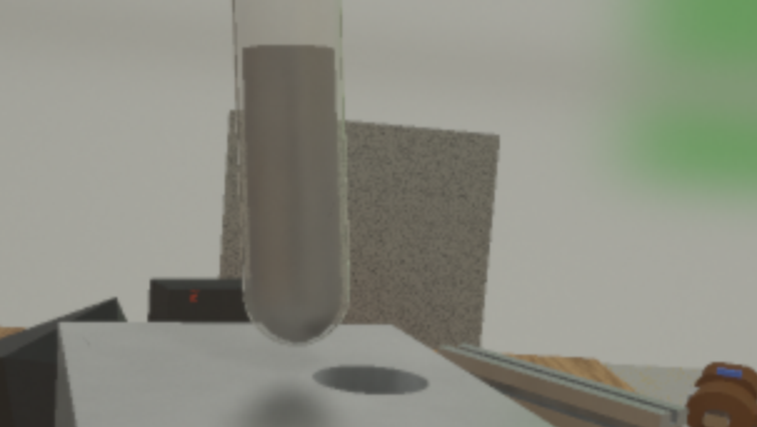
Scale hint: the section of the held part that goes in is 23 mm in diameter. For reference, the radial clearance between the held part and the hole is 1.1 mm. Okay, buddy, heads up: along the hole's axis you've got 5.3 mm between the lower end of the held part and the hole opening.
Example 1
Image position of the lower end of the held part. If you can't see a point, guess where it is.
(298,344)

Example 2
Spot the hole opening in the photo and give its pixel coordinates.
(371,379)

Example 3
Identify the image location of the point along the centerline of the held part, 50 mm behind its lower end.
(290,115)

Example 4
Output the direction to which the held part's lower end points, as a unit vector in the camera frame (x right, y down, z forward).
[0.02, 1.00, 0.09]

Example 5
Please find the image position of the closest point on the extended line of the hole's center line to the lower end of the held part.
(373,355)

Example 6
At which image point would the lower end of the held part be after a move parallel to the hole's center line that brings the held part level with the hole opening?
(297,368)

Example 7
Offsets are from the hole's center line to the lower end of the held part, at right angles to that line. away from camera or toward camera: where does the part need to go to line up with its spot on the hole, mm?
toward camera, 6.1 mm

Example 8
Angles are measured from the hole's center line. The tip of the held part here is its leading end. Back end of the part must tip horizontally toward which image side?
Right

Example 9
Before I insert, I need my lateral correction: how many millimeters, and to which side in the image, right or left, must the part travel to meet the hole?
16.2 mm, right

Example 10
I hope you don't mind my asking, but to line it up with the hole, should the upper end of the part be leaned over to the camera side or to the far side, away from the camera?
Camera side

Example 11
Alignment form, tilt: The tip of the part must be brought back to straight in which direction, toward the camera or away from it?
The tip must be brought back 2° away from the camera.
